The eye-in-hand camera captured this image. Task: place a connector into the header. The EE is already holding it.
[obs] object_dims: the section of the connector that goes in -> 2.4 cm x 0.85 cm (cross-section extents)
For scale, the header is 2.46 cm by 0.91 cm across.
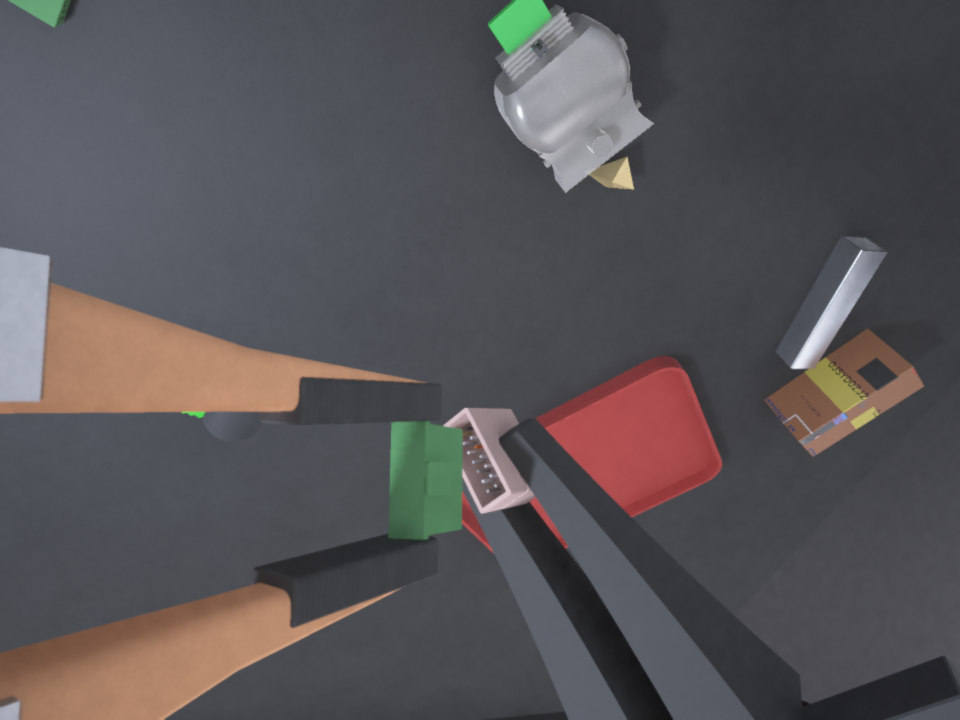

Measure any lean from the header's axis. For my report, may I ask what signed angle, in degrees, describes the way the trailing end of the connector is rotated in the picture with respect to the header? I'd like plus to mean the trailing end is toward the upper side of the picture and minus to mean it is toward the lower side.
+4°
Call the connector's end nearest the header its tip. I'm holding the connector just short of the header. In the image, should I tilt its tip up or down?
Up
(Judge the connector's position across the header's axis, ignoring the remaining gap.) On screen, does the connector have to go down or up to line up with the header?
Up
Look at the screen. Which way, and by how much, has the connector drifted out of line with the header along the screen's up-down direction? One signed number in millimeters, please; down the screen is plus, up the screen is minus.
+4.0 mm
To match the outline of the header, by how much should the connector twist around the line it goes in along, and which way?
Anticlockwise, 30°.
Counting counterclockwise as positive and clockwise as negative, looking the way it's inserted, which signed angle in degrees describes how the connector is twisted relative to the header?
-30°
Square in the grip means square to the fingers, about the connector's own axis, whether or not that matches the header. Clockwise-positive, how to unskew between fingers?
+4°
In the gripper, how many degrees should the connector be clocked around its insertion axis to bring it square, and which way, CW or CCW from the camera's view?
4° CW
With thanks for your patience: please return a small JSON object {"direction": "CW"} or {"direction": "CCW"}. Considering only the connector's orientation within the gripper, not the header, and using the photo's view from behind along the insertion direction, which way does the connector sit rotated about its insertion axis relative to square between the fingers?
{"direction": "CCW"}
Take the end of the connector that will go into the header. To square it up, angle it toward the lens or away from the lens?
Toward the lens
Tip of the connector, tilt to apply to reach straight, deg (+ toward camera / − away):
10°
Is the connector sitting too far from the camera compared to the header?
No
